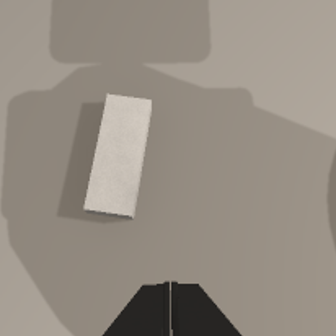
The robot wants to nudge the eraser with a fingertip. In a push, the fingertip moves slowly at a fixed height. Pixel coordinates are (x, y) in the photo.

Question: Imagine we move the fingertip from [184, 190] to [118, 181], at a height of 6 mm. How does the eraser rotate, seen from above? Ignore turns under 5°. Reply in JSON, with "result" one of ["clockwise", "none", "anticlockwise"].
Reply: {"result": "clockwise"}
